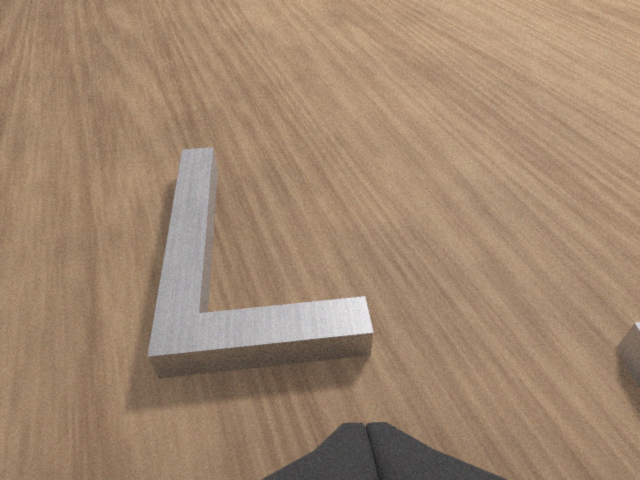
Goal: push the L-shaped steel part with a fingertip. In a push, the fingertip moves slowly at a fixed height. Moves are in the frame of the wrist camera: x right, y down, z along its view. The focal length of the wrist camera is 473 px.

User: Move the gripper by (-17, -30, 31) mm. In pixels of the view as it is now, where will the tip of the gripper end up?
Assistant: (308, 319)

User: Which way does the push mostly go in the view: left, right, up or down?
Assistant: up

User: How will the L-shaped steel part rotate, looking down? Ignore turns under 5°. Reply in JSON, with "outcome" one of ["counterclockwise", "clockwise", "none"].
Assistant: {"outcome": "counterclockwise"}

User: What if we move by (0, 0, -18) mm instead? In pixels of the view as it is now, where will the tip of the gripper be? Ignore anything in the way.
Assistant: (372, 477)
